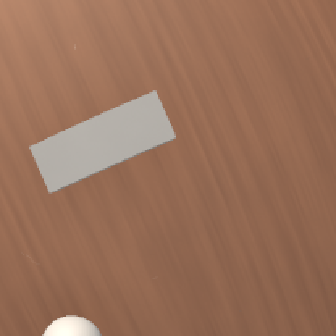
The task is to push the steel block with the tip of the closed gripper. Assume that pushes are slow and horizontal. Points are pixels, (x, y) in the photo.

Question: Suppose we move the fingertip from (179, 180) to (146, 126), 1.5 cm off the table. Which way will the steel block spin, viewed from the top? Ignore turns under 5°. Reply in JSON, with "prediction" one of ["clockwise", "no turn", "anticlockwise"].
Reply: {"prediction": "anticlockwise"}

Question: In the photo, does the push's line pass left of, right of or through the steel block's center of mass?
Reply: Right of it
